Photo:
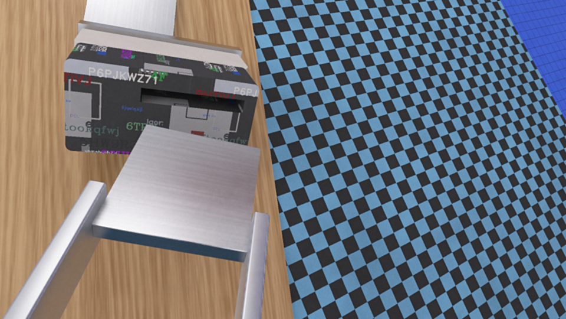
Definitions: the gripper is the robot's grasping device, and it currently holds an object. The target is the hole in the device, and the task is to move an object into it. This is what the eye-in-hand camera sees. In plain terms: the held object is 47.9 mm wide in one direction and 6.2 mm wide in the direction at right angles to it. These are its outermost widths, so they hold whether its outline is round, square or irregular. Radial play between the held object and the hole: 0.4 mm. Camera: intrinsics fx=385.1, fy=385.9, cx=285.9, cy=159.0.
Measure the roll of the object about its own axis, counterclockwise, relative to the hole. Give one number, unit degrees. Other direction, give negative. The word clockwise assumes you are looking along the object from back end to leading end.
+1
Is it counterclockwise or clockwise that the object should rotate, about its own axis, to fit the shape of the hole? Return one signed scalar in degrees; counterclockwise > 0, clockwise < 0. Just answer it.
-1
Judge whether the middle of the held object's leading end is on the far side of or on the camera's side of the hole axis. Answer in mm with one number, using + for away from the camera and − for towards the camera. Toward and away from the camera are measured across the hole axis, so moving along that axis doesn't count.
+7.0
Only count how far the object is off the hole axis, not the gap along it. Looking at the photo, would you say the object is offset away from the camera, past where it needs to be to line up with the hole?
Yes
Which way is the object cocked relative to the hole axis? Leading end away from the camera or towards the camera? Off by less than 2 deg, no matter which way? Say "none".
towards
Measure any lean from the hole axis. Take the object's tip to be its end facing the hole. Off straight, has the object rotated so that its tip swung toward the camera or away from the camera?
Toward the camera
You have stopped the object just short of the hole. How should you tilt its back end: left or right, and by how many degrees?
Right, 20°
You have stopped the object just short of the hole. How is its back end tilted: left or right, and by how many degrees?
Left, 20°
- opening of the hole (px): [194, 101]
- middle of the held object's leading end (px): [204, 142]
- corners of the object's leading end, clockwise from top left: [146, 124], [260, 148], [257, 159], [146, 135]
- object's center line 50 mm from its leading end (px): [174, 234]
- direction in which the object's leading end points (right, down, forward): [0.03, -0.63, 0.77]
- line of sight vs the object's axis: 39 deg
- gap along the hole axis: 30.7 mm
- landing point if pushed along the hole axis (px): [196, 114]
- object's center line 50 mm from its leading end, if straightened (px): [223, 211]
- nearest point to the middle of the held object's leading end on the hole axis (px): [201, 127]
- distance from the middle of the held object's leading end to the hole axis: 7.0 mm
